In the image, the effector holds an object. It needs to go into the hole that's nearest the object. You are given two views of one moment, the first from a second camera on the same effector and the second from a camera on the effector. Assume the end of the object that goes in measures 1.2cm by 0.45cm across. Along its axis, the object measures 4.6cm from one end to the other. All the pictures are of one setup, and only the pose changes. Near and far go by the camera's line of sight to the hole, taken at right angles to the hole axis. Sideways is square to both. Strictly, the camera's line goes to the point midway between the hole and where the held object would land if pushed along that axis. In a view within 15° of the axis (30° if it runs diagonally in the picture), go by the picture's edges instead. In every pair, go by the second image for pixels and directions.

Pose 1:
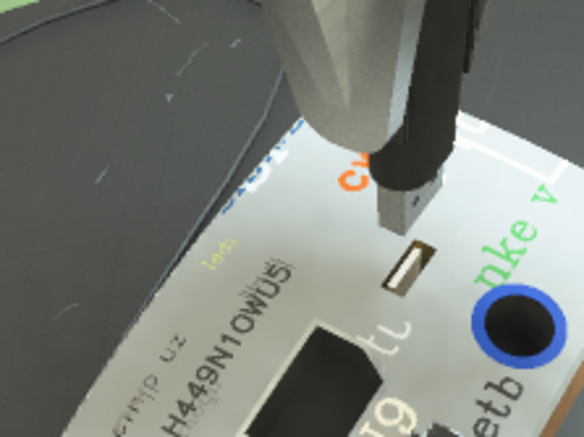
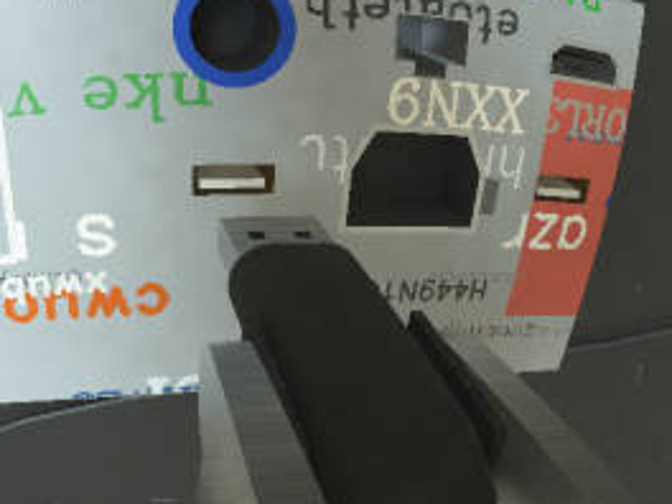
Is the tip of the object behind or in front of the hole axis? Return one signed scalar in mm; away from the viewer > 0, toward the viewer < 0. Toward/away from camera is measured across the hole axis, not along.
0
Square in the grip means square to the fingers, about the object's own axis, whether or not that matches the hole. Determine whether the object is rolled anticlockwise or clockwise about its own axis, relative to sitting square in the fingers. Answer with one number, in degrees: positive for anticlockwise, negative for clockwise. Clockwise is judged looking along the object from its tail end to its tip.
0
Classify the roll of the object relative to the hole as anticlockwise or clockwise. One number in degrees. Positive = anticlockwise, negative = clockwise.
0
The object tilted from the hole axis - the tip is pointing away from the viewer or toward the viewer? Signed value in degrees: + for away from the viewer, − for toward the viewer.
0

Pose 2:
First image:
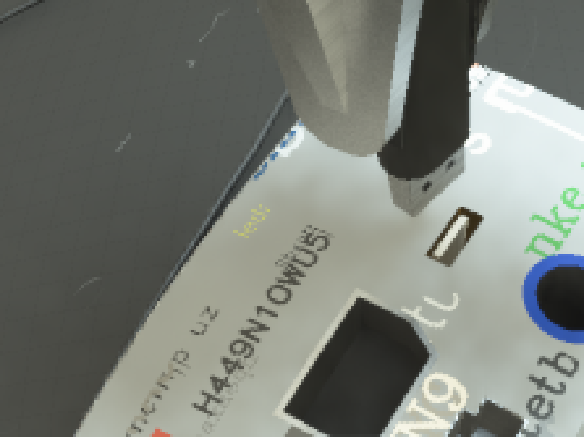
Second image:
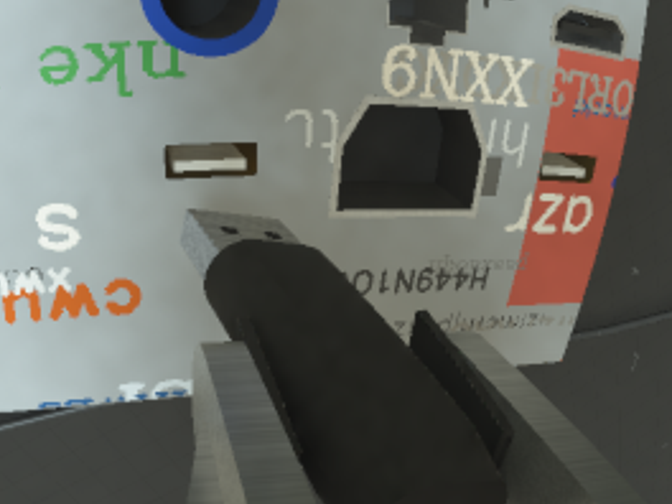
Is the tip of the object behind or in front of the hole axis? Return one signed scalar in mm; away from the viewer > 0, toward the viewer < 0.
4
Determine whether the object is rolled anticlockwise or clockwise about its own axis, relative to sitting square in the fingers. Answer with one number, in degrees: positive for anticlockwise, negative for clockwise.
-12
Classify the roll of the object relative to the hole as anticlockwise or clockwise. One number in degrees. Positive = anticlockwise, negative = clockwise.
-12
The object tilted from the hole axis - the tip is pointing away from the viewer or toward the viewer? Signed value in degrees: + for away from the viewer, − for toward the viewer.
-4

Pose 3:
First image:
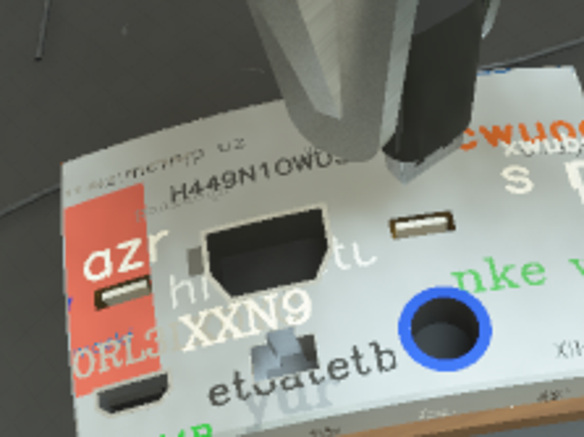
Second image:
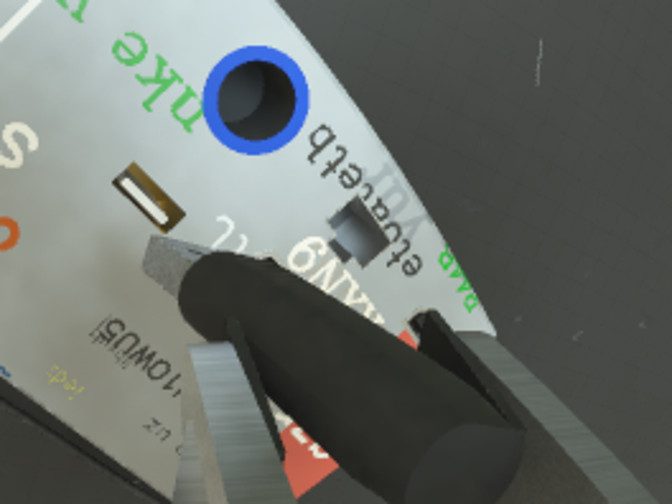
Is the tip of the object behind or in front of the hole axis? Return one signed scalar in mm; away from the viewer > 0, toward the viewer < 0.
0
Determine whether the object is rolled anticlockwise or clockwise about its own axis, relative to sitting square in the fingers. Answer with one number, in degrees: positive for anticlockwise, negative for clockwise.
-20
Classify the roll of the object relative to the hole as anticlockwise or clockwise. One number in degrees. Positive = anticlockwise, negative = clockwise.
28
